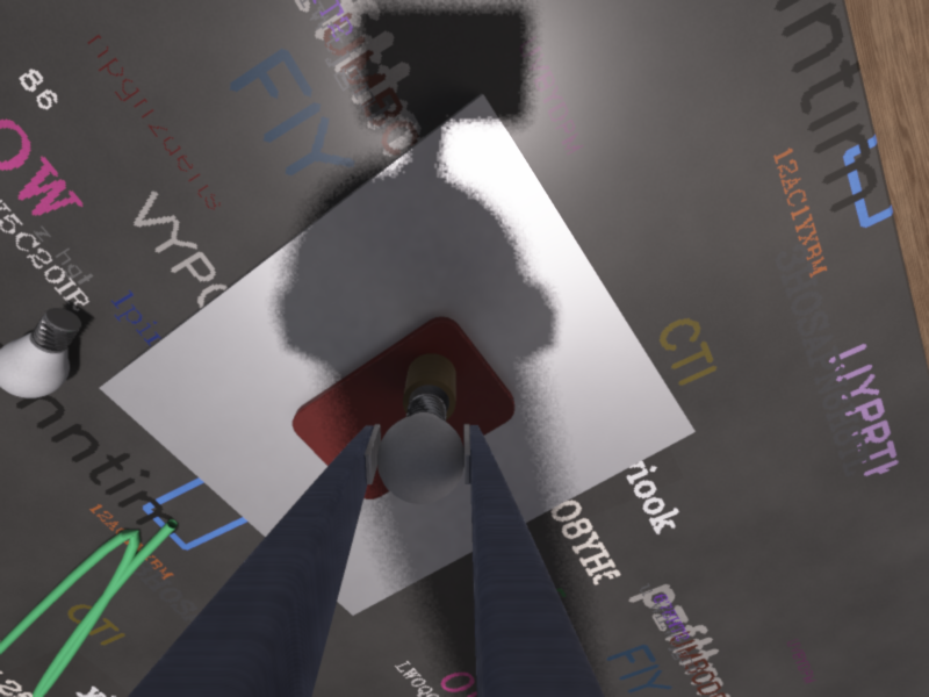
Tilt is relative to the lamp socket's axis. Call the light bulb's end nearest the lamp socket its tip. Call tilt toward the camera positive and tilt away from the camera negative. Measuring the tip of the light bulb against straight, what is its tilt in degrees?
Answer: -2°
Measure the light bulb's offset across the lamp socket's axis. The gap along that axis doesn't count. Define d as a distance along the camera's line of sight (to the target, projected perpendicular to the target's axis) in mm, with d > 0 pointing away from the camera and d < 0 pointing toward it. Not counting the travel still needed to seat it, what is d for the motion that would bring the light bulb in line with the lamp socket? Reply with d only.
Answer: 2.9
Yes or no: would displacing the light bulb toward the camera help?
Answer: No
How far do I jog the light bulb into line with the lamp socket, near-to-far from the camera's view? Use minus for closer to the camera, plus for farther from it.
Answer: +2.9 mm
